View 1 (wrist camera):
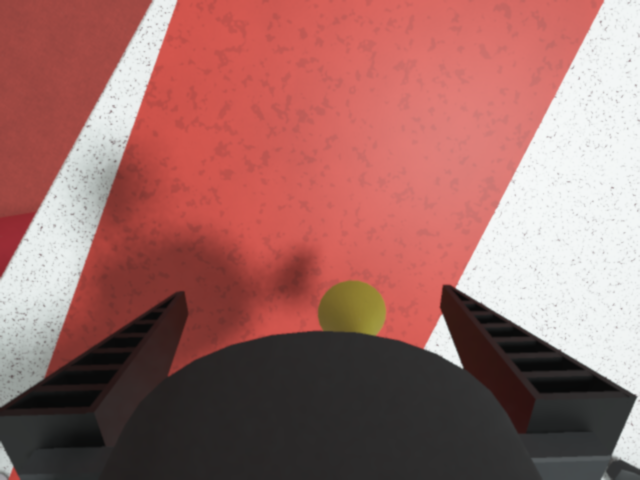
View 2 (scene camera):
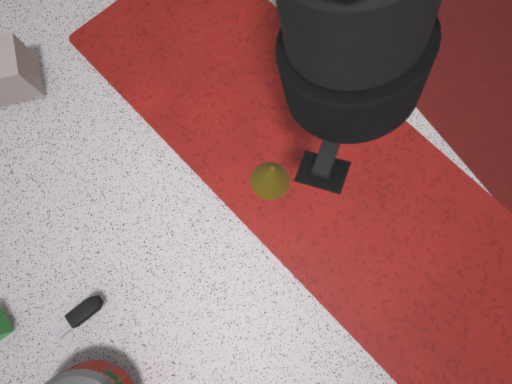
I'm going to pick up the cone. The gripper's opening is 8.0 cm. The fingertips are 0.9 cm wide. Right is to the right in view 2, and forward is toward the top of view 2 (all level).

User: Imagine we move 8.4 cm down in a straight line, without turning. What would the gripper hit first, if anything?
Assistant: Nothing
